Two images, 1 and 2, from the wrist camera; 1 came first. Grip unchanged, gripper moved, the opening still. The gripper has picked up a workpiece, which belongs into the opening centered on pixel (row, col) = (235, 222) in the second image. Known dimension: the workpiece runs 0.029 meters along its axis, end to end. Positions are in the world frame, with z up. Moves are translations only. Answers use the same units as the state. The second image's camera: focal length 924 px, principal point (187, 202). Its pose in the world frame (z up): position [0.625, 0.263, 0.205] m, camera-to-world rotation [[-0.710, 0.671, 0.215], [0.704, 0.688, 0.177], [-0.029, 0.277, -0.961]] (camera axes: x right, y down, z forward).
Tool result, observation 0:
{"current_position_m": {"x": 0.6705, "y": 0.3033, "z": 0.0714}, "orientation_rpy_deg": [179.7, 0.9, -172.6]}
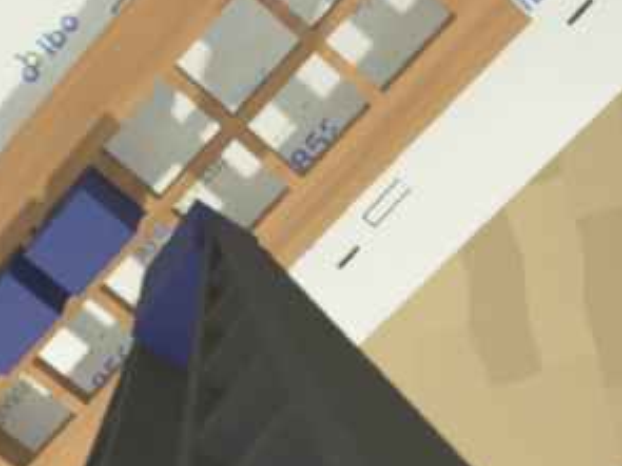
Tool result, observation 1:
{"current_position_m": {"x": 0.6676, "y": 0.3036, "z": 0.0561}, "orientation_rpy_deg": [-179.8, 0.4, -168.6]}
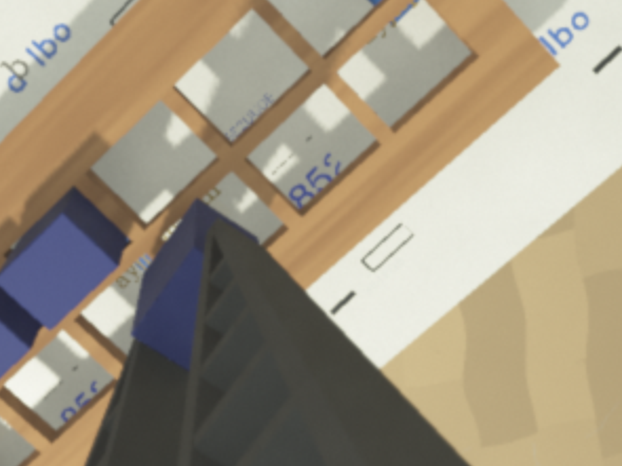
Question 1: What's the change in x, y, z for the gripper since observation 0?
{"x": -0.0029, "y": 0.0003, "z": -0.0153}

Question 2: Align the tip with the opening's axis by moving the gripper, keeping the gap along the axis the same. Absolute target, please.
{"x": 0.6624, "y": 0.3045, "z": 0.0561}
